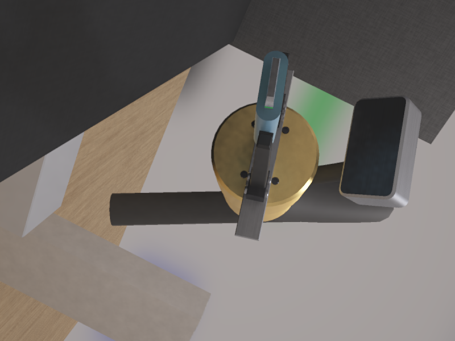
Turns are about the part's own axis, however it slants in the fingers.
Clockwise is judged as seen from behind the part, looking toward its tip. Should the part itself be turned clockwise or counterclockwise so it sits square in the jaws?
counterclockwise
